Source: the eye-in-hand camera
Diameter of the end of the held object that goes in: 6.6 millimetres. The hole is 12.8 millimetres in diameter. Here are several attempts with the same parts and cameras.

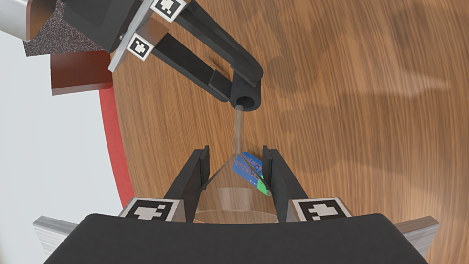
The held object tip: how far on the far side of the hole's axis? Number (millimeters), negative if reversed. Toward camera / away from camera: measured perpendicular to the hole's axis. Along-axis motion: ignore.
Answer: -3.6
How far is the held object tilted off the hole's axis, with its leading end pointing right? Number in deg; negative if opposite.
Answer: -2
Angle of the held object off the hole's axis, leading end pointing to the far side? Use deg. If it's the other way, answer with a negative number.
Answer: 0
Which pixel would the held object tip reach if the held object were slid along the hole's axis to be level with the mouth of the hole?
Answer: (240, 98)
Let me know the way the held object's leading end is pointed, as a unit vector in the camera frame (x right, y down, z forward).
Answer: [0.04, -0.84, 0.54]

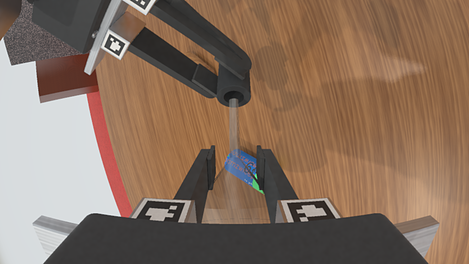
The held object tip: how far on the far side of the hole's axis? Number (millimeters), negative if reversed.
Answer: -1.8
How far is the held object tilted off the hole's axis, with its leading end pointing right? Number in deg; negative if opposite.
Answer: -1
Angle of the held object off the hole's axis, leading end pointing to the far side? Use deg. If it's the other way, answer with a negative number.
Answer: -17
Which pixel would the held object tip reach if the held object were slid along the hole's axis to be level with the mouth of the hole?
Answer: (233, 95)
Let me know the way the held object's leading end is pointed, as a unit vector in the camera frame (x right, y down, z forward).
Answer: [-0.02, -0.97, 0.25]

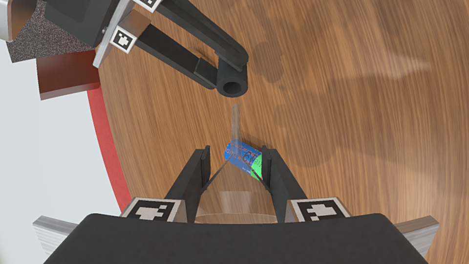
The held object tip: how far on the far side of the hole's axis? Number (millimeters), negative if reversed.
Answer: 1.5
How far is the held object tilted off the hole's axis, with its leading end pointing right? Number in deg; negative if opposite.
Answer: 0
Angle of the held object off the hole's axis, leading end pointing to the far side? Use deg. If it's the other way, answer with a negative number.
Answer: 0
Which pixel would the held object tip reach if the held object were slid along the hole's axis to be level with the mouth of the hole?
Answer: (236, 89)
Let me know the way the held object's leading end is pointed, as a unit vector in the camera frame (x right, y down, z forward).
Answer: [0.00, -0.86, 0.51]

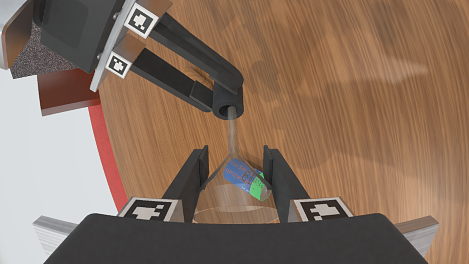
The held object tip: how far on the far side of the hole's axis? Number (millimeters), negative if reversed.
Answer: -4.6
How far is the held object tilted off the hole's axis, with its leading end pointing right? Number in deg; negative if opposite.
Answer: -1
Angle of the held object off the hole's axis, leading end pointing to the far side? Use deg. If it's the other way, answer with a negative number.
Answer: 2
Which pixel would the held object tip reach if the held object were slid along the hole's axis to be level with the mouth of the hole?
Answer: (231, 106)
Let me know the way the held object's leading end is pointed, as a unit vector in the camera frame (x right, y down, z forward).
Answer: [-0.04, -0.81, 0.58]

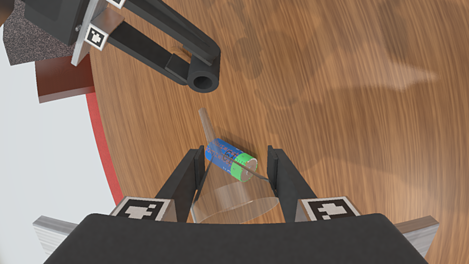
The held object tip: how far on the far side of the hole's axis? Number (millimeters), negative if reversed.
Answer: 9.6
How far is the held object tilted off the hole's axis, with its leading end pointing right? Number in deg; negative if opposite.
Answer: -18
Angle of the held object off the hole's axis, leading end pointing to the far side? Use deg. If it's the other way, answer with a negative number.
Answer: 6
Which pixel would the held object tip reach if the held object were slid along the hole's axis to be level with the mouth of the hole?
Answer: (204, 92)
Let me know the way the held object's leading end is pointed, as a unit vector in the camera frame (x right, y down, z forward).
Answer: [-0.32, -0.79, 0.53]

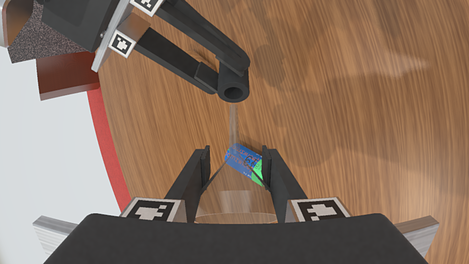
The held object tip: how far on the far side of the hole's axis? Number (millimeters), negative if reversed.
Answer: 1.9
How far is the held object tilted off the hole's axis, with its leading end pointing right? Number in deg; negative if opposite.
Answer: -1
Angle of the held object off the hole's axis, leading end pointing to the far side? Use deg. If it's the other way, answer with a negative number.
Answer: 0
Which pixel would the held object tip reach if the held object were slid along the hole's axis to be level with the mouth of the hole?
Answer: (233, 95)
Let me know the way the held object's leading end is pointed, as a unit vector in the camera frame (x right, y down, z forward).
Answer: [-0.02, -0.86, 0.51]

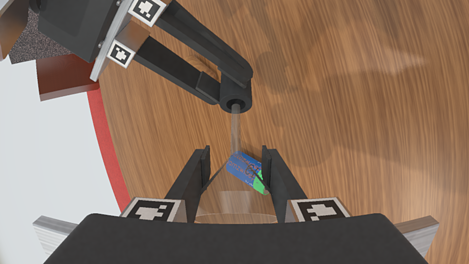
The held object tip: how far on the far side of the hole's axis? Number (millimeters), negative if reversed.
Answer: 0.0
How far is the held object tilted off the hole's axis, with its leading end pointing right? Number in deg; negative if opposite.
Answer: 0
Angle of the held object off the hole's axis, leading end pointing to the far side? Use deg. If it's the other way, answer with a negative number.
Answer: 0
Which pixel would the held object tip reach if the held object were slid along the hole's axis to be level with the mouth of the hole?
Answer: (235, 104)
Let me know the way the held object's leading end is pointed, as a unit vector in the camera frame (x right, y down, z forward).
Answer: [0.00, -0.86, 0.51]

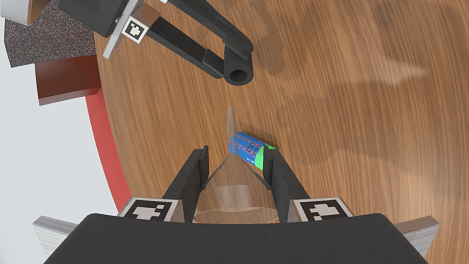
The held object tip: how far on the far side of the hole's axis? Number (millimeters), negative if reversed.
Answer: 3.6
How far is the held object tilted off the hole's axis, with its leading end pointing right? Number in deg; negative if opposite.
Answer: -2
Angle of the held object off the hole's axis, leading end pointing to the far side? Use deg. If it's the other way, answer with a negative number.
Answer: 3
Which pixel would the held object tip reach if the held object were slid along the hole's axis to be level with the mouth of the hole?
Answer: (230, 79)
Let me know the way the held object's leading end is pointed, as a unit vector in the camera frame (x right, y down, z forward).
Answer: [-0.05, -0.82, 0.57]
